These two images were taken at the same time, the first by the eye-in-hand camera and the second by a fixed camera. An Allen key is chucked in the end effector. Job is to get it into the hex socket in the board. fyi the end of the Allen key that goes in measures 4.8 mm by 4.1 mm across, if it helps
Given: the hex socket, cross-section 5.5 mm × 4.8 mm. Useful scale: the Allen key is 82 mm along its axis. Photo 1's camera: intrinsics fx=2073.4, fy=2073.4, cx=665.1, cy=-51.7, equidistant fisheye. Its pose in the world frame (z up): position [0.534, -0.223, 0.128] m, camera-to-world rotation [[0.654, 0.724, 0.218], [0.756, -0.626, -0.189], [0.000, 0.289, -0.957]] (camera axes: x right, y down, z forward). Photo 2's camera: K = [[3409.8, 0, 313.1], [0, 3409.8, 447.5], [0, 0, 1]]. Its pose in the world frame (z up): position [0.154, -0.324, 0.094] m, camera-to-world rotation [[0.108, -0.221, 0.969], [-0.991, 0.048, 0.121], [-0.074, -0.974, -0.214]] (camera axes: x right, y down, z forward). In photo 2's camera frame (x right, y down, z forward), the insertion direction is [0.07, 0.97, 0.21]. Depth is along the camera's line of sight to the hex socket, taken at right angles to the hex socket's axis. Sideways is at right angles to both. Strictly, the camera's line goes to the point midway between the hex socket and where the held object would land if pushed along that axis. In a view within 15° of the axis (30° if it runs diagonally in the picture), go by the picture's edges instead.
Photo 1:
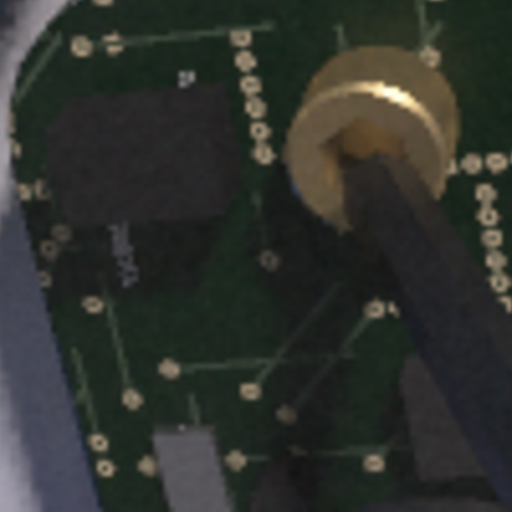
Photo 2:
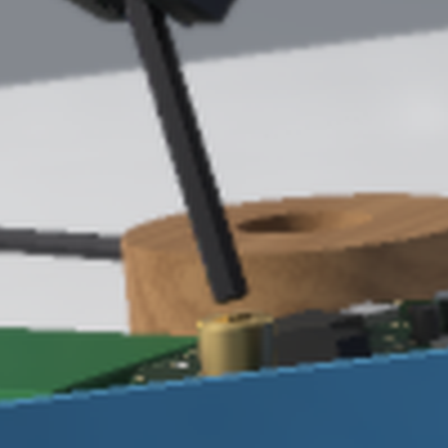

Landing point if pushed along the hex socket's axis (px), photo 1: [382, 173]
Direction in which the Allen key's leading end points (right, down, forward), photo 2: [0.29, 0.95, -0.08]
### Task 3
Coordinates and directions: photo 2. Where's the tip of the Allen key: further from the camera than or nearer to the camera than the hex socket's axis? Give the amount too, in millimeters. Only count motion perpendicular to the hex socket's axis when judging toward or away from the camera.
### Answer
1.1 mm further
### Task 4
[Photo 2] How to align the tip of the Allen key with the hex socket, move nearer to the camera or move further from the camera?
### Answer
Nearer
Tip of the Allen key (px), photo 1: [377, 187]
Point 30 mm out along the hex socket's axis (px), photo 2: [215, 71]
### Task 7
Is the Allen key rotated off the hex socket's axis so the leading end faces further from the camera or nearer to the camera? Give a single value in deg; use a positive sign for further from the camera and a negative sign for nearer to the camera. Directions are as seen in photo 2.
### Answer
-17
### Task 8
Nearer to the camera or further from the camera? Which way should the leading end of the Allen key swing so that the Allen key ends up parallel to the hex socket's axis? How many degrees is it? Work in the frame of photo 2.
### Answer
17 degrees further
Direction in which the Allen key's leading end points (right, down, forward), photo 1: [-0.36, -0.30, 0.89]
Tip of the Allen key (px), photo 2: [232, 300]
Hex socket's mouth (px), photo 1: [365, 163]
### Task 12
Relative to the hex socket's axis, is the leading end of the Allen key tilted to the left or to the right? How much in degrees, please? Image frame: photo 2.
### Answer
12 degrees right
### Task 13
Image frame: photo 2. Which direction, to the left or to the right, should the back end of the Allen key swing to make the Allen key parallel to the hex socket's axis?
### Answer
Right
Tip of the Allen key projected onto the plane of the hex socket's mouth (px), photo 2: [234, 316]
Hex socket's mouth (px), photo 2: [235, 318]
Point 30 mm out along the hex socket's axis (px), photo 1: [273, 430]
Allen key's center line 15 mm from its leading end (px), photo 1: [449, 309]
